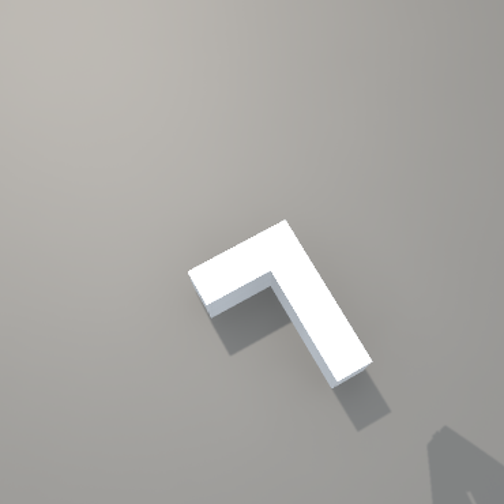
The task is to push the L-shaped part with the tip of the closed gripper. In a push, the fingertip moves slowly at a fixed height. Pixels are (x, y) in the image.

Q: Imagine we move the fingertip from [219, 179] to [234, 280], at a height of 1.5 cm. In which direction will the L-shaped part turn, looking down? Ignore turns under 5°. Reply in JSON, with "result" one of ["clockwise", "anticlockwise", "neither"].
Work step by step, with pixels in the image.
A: In the image, it goes mostly down.
The center of mass is at [285, 297].
The push's line passes left of the center of mass.
Pushing down, left of the center of mass, turns it counterclockwise.
Answer: {"result": "anticlockwise"}
